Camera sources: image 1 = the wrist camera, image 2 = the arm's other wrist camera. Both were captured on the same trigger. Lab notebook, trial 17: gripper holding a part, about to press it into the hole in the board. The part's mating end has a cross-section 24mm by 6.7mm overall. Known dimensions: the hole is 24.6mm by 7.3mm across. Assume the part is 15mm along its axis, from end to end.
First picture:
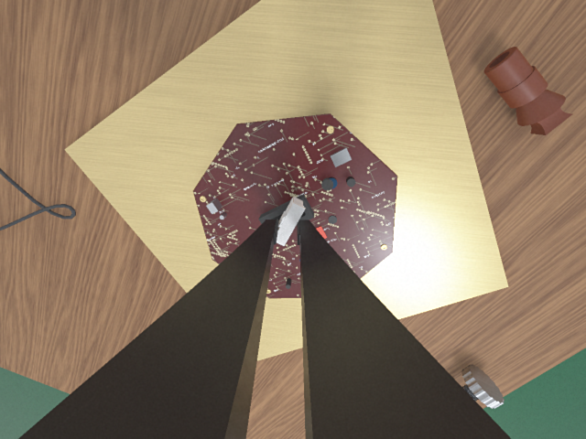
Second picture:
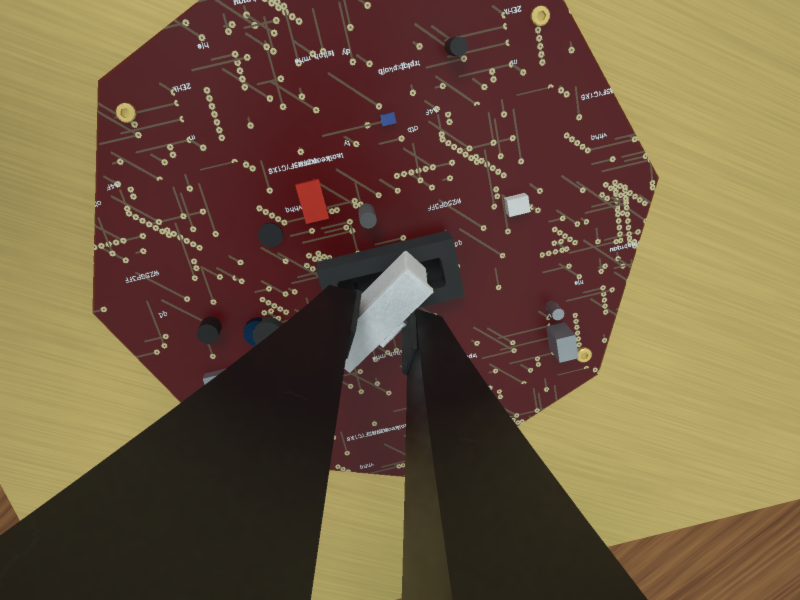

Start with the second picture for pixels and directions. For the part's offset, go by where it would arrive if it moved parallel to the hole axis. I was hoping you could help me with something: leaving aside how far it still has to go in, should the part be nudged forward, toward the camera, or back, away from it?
forward
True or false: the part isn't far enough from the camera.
False
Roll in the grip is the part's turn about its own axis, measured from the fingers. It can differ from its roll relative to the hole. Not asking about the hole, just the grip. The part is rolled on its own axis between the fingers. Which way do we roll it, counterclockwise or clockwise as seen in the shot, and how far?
Counterclockwise, 26°
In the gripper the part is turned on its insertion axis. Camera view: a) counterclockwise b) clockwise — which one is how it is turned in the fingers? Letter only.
b
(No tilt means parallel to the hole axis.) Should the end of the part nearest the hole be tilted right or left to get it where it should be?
left
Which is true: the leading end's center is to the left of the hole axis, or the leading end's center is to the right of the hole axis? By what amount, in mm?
left, 3.3 mm
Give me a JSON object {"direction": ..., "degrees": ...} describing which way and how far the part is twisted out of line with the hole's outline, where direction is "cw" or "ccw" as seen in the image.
{"direction": "ccw", "degrees": 34}
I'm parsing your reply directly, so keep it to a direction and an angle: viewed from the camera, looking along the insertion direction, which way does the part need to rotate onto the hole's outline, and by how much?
clockwise 34°
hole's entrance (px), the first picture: (285, 218)
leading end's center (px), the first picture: (289, 215)
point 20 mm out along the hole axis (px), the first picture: (281, 233)
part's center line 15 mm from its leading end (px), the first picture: (288, 225)
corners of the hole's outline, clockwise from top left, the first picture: (266, 221), (300, 205), (306, 215), (272, 230)
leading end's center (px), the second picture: (380, 295)
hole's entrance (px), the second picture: (392, 284)
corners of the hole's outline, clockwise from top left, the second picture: (336, 282), (440, 257), (446, 286), (344, 310)
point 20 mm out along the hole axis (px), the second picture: (400, 316)
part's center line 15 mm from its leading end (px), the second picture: (377, 322)
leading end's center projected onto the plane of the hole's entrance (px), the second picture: (379, 293)
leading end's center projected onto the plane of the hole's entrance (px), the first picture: (289, 214)
